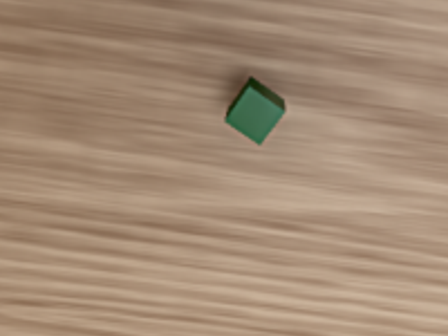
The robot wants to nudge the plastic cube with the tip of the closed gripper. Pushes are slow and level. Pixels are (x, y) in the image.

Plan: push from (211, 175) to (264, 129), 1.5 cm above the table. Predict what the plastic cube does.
It slides, and turns counterclockwise by about 35° (seen from above).
